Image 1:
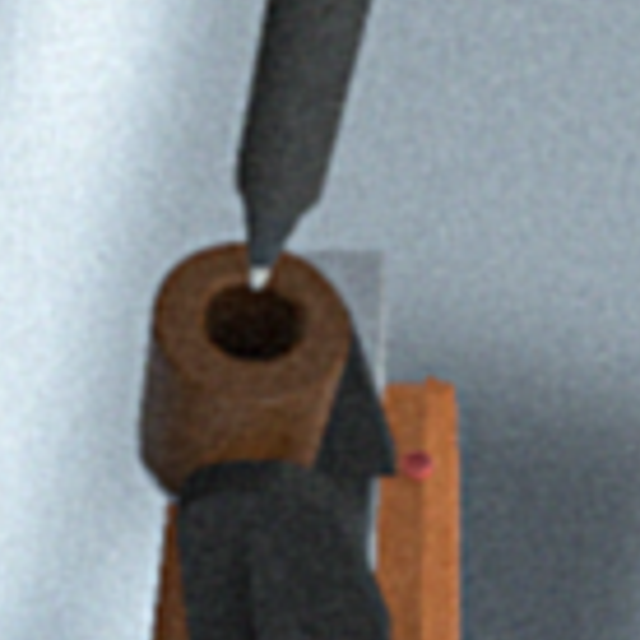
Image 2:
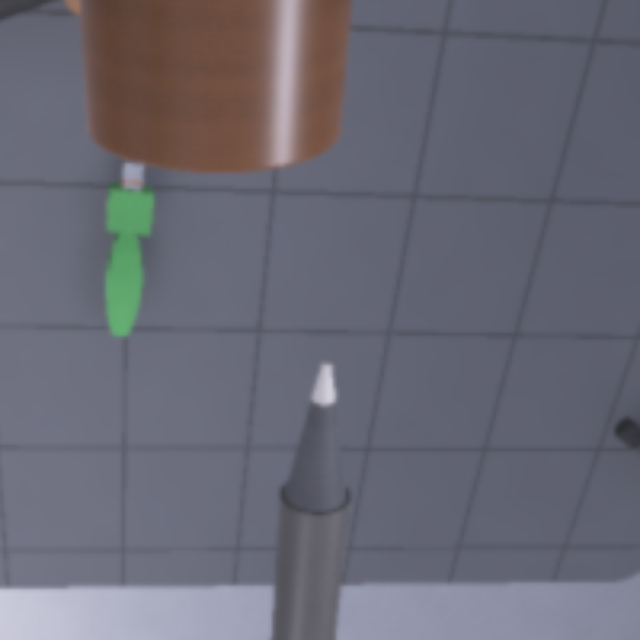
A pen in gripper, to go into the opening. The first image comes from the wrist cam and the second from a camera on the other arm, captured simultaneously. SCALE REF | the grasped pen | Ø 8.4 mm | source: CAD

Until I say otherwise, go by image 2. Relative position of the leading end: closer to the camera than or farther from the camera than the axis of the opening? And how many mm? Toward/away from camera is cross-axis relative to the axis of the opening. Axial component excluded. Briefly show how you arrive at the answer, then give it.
Image 2: leading end at (326, 363), opening at (213, 130)
Image 1: leading end at (256, 284), opening at (252, 318)
Let g be the gap along the axis, d the offset away from image 2's camera, and s the offset to the right in image 2
s ≈ 12.3 mm
In image 2 it looks 21.9 mm out along the axis: 0.96 g - 0.28 d + 0.02 s = 21.9
In image 1 it looks -0.4 mm across the axis (right is positive): -0.99 d + 0.15 s = -0.4
Solving: g = 23.2 mm, d = 2.3 mm
Answer: Farther, 2.3 mm

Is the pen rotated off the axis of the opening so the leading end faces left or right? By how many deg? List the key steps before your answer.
Leading end at (326, 363)
30 mm back along its center line: (307, 588)
If it were straight, that would be at (305, 587)
The difference has a component of 1.6 px right
At about 7.96 px/mm, that's 1.6 / 7.96 = 0.2 mm
Its tail end leans asin(0.2 / 30) = 0° that way
Answer: 0°

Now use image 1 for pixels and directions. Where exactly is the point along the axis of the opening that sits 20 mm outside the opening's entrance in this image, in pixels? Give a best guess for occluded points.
(275, 210)

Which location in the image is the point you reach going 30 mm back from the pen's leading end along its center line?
(301, 79)

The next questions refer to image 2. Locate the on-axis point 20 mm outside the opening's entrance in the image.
(210, 339)

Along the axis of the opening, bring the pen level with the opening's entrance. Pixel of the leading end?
(347, 127)

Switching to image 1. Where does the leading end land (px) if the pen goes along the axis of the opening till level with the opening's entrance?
(230, 406)

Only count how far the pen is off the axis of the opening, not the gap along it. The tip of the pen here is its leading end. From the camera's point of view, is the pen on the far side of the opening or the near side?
The near side
